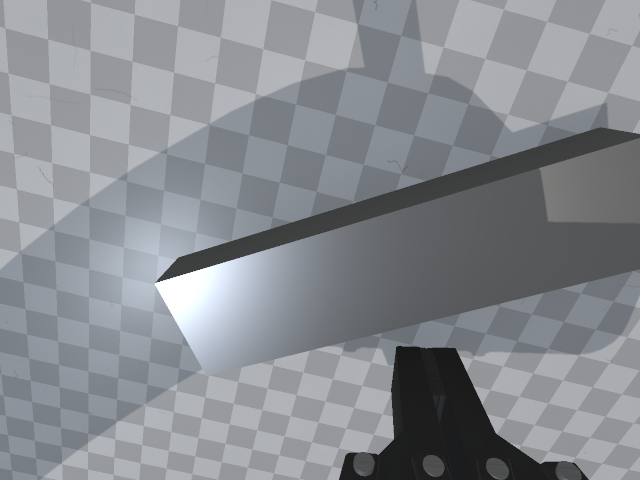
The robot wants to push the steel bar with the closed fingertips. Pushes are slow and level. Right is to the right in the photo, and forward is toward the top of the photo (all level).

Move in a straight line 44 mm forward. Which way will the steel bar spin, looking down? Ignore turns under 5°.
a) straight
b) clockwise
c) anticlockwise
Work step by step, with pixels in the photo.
The push goes from [422, 370] to [438, 245].
In the photo, it goes mostly up.
The center of mass is at [388, 261].
The push's line passes right of the center of mass.
Pushing up, right of the center of mass, turns it counterclockwise.
Answer: c
